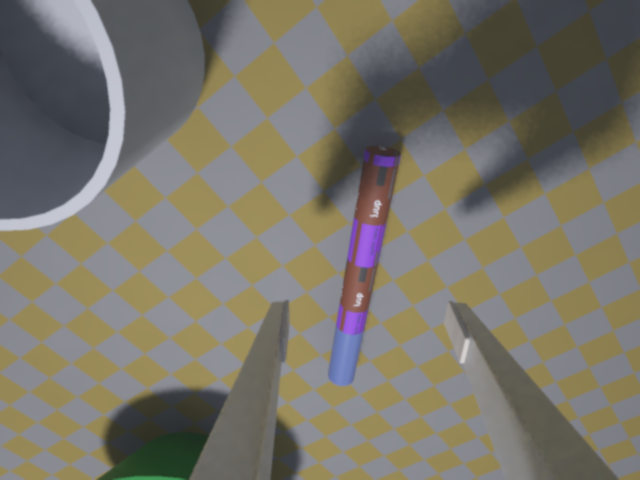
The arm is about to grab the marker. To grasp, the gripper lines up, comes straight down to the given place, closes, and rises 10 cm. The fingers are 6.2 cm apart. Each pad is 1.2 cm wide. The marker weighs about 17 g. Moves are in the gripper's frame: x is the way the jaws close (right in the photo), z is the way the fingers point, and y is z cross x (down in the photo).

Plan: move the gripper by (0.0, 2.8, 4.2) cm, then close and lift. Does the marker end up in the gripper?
No.

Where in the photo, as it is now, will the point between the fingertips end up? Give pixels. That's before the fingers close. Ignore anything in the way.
(356, 302)
